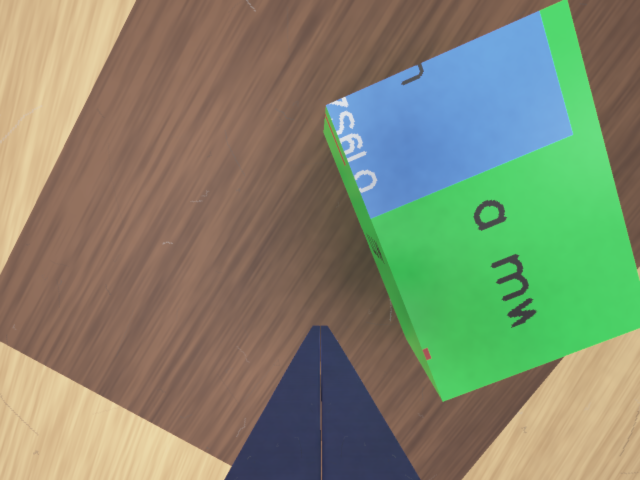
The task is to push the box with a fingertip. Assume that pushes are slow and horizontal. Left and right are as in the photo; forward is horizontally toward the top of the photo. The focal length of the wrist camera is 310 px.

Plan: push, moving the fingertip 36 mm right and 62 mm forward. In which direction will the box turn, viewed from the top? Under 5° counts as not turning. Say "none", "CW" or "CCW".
CW

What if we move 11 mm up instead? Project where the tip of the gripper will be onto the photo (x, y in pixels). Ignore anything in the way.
[320, 356]

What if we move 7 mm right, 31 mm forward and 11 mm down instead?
[340, 242]

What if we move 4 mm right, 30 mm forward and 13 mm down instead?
[329, 243]

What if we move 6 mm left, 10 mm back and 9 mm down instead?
[302, 352]

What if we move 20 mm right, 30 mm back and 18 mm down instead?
[368, 385]

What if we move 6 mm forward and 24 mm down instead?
[319, 297]

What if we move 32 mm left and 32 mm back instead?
[229, 424]
